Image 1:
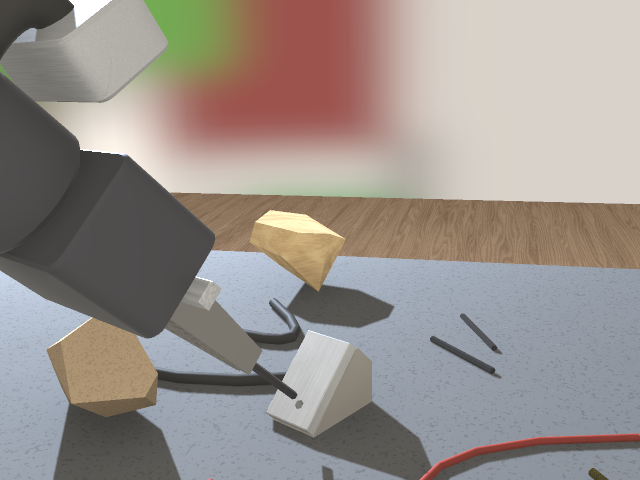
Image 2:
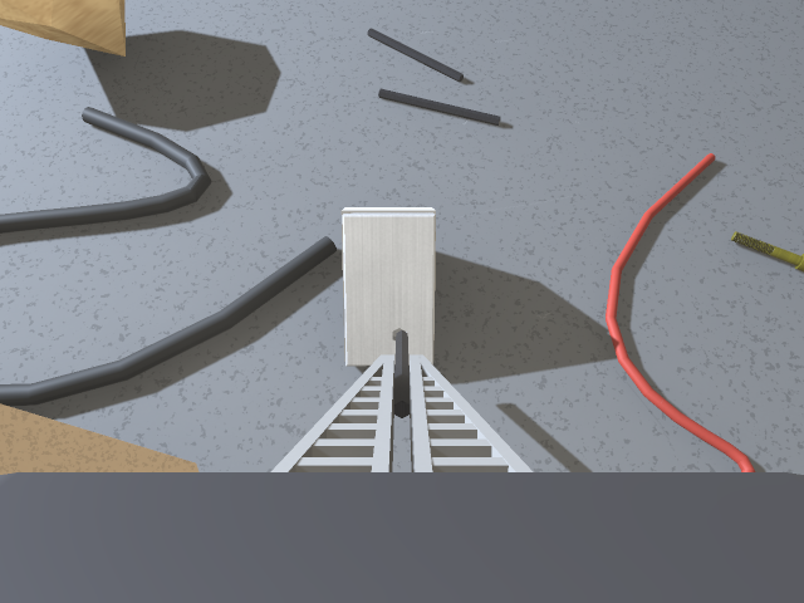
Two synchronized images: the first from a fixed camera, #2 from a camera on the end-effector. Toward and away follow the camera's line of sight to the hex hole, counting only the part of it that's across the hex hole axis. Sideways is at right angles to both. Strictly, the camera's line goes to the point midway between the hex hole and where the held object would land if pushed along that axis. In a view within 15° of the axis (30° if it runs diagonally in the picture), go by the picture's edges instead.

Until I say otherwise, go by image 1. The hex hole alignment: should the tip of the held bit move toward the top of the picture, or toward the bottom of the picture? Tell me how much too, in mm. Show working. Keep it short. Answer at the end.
Tip at (294, 395), hex hole at (299, 404)
Gap along the axis ≈ 7.3 mm
Pushed straight in, it lands at (301, 401)
Its miss has a component of 4.0 px toward the top of the picture
Scale that way ≈ 2.07 px/mm
Offset = 4.0 / 2.07 = 1.9 mm
Final answer: Down, 1.9 mm

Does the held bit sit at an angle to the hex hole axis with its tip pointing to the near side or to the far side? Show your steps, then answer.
Tip at (294, 395)
30 mm back along its center line: (259, 370)
If it were straight, that would be at (260, 370)
The difference has a component of 1.4 px to the far side
At about 1.62 px/mm, that's 1.4 / 1.62 = 0.9 mm
Its tail end leans asin(0.9 / 30) = 2° that way, so its tip points to the near side
Final answer: Near side

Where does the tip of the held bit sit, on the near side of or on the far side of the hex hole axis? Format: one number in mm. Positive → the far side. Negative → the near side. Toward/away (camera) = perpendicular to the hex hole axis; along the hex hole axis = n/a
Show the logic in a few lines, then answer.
Image 1: tip at (294, 395), hex hole at (299, 404)
Image 2: tip at (401, 336), hex hole at (399, 335)
Let g be the gap along the axis, d the offset away from image 1's camera, and s the offset downward in image 1
s ≈ -1.9 mm
In image 1 it looks 4.3 mm out along the axis: 0.62 g + 0.78 d = 4.3
In image 2 it looks 0.8 mm across the axis (right is positive): -0.96 d - 0.28 s = 0.8
Solving: g = 7.3 mm, d = -0.3 mm
Final answer: -0.3

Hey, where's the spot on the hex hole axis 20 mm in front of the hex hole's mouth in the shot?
(277, 388)

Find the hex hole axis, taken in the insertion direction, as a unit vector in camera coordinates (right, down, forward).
[0.48, 0.53, 0.70]

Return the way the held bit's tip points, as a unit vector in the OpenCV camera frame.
[0.50, 0.54, 0.68]

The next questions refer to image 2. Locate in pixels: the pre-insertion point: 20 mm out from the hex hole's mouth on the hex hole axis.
(400, 355)

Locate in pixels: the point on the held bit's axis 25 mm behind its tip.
(401, 362)

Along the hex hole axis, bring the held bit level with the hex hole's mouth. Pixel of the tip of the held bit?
(401, 329)
